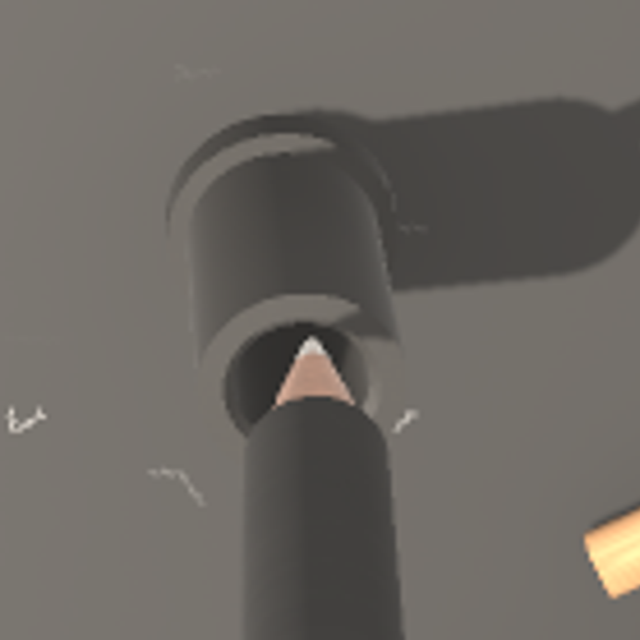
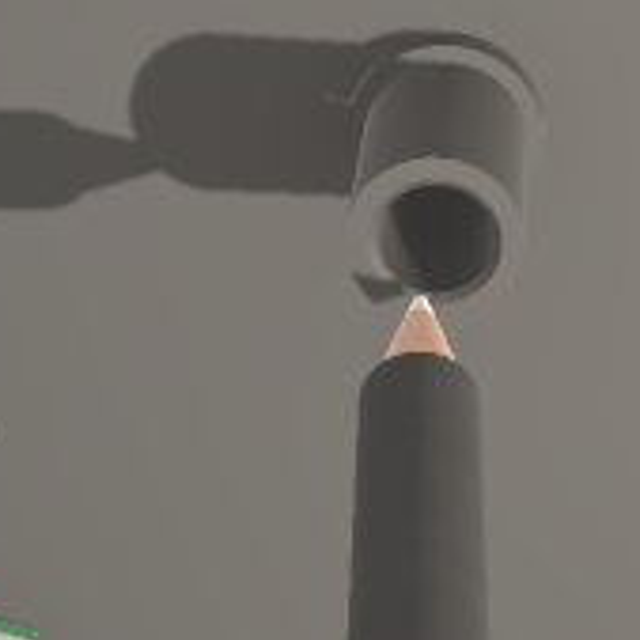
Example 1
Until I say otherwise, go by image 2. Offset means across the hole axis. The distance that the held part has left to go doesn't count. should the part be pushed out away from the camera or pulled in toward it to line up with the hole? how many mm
pulled in toward the camera, 5.7 mm

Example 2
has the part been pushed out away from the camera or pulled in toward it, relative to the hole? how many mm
pushed out away from the camera, 5.7 mm

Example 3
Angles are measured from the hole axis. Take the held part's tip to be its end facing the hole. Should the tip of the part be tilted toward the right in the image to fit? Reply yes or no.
yes

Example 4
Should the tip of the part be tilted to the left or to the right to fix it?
The tip should be tilted to the right.

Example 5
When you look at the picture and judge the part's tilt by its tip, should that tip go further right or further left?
The tip should go further right.

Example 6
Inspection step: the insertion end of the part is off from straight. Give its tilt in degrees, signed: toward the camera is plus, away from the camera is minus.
3°

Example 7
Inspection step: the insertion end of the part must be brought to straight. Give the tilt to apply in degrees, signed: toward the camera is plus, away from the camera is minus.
-3°

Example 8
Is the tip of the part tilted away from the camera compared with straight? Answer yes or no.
no

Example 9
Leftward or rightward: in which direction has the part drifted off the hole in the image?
Leftward

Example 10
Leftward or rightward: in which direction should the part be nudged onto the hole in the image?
Rightward
